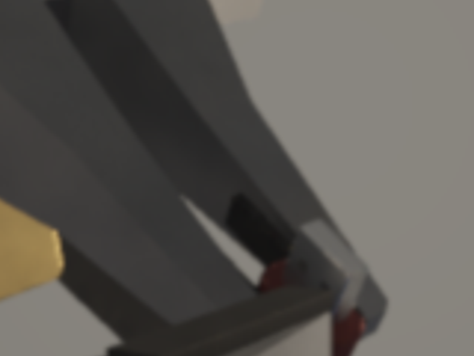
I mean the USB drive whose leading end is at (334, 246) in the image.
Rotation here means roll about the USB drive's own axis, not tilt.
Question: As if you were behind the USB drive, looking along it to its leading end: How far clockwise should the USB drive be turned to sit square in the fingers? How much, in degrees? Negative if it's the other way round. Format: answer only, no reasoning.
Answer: 0
